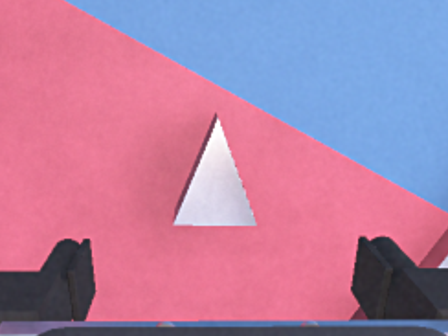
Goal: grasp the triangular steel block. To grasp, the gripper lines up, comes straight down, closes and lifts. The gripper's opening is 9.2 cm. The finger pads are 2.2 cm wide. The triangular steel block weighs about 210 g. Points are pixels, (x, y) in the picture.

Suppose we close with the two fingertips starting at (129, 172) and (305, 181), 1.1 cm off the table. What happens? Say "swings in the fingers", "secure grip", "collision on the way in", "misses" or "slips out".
secure grip
